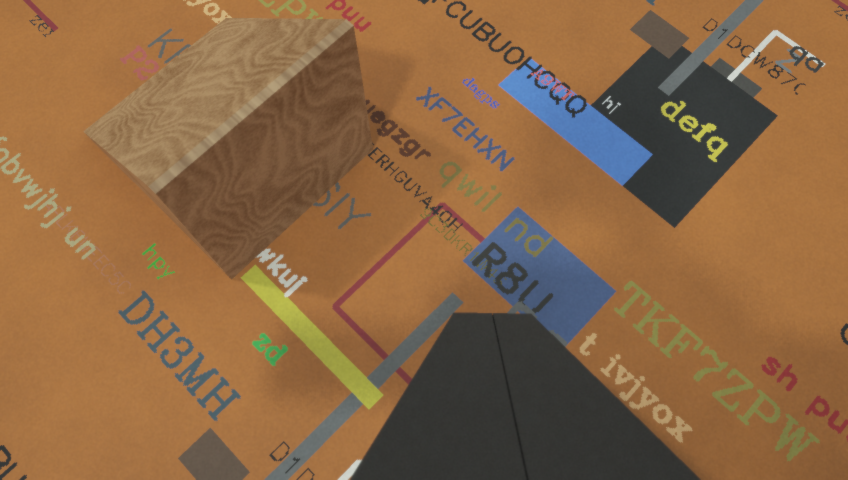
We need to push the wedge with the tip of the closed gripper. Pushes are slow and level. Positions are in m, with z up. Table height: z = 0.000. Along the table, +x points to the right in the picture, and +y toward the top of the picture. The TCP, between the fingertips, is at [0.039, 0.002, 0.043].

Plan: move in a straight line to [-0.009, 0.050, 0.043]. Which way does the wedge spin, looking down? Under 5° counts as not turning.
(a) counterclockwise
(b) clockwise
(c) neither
c

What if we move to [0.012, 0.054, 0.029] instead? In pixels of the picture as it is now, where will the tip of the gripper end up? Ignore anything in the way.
[347, 99]
